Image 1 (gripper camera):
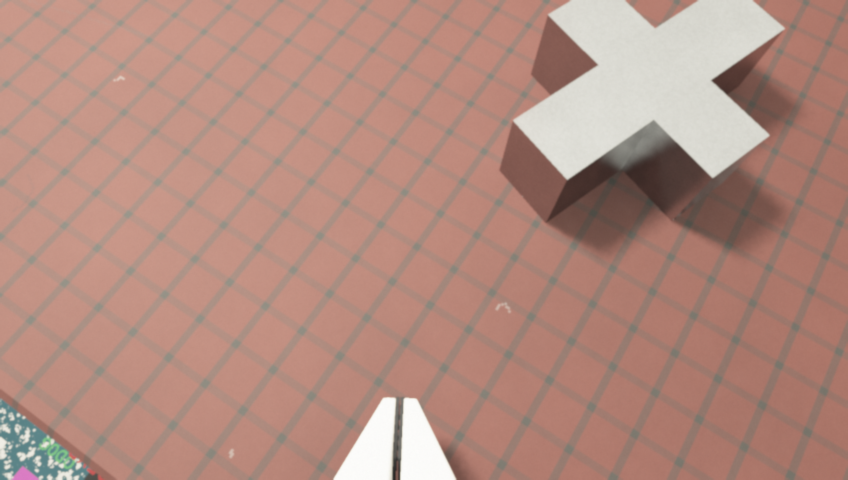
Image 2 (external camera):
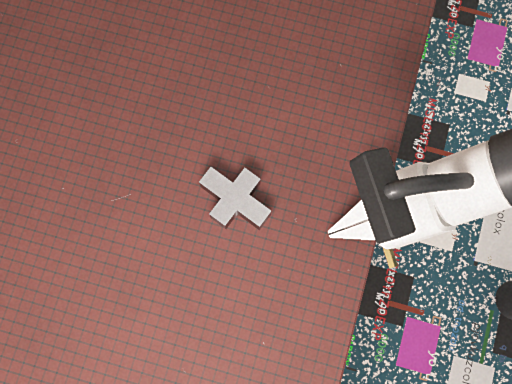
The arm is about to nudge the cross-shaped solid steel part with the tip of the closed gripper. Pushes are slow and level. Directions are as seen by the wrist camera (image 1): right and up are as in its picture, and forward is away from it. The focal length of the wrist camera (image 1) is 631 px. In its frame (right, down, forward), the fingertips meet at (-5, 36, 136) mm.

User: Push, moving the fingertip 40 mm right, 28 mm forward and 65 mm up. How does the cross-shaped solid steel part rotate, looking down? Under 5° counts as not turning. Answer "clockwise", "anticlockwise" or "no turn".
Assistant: clockwise

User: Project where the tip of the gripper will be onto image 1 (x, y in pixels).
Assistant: (558, 129)

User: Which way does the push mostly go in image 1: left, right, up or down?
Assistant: up

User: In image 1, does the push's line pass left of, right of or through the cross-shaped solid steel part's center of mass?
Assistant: Left of it
